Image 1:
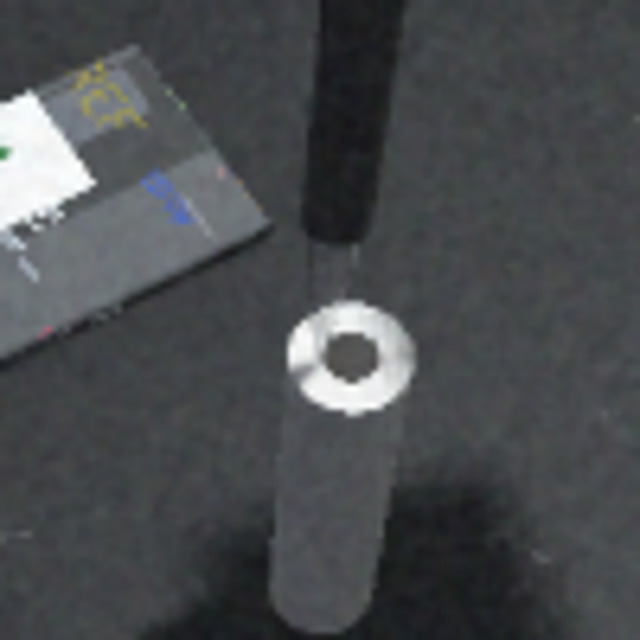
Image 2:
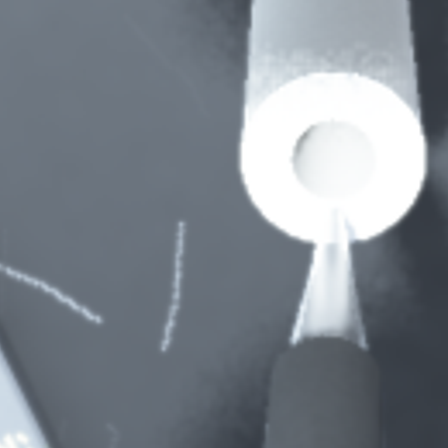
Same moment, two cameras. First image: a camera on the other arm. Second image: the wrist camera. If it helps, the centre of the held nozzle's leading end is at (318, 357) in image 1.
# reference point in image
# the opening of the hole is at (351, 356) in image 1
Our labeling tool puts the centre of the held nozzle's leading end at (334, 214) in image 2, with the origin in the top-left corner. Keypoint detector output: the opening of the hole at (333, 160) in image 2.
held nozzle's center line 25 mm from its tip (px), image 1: (335, 224)
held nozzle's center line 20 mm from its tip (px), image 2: (328, 339)
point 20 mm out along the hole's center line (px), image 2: (336, 286)
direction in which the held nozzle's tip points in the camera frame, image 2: [0.00, -0.58, 0.81]
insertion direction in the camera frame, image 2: [-0.03, -0.60, 0.80]
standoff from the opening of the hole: 1.4 mm
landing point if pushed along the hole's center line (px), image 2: (334, 205)
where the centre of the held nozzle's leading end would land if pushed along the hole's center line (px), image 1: (318, 364)

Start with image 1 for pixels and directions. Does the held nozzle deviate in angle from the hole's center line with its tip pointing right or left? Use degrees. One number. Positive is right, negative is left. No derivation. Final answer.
-1

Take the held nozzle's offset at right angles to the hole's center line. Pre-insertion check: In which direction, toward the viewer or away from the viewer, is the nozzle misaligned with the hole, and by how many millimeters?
Toward the viewer, 1.4 mm

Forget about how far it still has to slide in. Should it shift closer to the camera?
No

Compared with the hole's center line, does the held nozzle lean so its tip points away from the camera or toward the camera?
toward

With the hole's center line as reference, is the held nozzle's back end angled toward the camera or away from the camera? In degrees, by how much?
away, 2 deg
